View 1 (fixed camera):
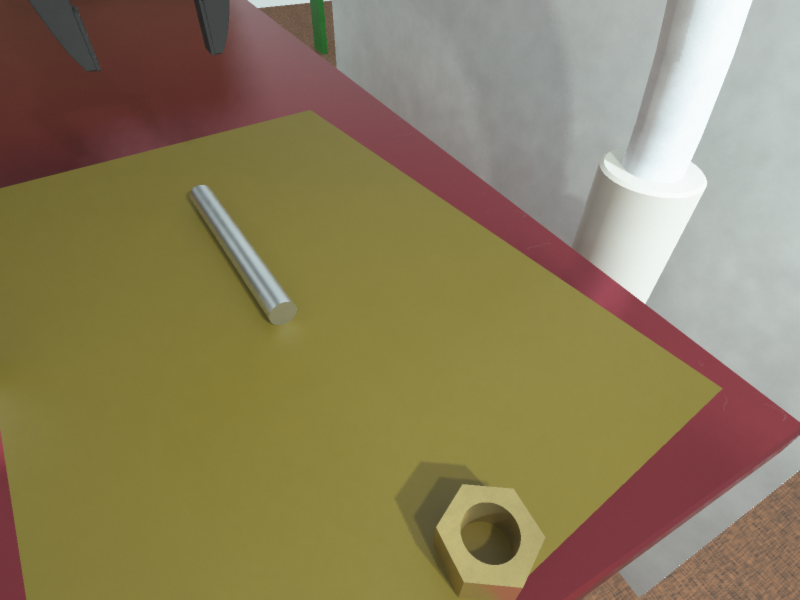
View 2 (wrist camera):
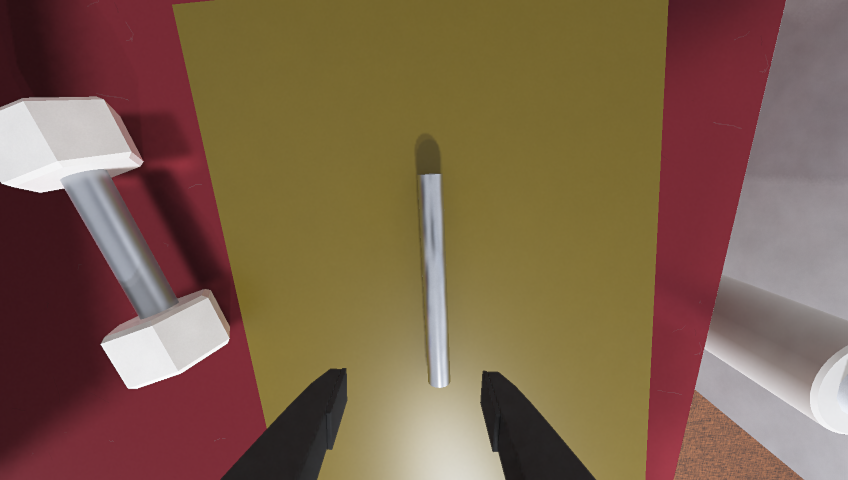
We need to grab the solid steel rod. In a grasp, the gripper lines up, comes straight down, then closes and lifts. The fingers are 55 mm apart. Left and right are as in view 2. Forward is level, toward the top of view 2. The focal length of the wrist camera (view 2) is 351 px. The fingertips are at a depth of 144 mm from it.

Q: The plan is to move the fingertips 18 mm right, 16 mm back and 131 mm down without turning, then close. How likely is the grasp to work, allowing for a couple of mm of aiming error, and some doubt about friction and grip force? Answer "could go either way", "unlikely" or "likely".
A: likely
